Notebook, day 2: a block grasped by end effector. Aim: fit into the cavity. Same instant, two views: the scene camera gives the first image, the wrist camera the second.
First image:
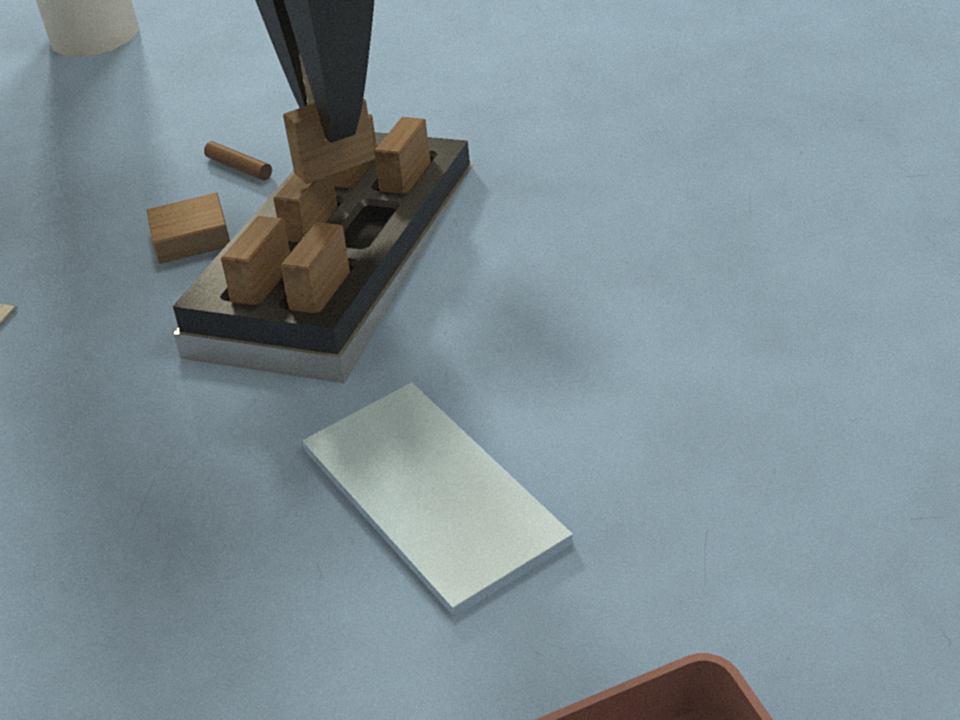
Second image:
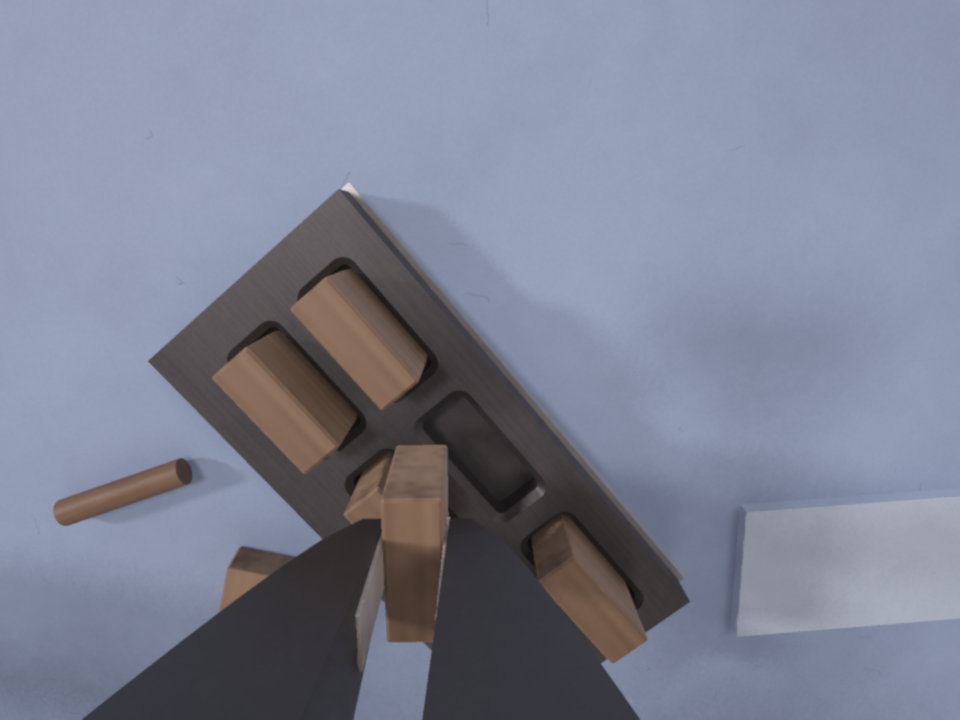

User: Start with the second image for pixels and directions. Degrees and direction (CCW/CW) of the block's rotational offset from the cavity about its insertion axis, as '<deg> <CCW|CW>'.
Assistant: 40 CW
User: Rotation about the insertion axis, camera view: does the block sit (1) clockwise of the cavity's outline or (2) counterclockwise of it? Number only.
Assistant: 1
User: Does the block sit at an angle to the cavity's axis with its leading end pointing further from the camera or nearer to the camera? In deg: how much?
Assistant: nearer, 1°
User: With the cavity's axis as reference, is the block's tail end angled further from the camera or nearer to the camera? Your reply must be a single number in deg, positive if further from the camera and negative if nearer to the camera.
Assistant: 1
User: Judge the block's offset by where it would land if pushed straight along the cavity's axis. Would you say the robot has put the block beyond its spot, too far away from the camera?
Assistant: Yes
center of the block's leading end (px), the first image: (334, 166)
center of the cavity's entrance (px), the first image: (364, 223)
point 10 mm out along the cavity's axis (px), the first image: (361, 202)
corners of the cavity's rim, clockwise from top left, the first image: (364, 200), (396, 203), (364, 247), (331, 243)
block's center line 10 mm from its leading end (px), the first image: (331, 145)
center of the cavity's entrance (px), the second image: (480, 458)
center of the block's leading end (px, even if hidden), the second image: (423, 506)
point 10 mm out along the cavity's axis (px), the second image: (480, 473)
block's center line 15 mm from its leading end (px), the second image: (418, 540)
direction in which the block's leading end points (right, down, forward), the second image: [-0.02, -0.25, 0.97]
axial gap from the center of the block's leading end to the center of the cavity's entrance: 22 mm
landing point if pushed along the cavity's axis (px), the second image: (430, 470)
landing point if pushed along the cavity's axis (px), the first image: (342, 212)
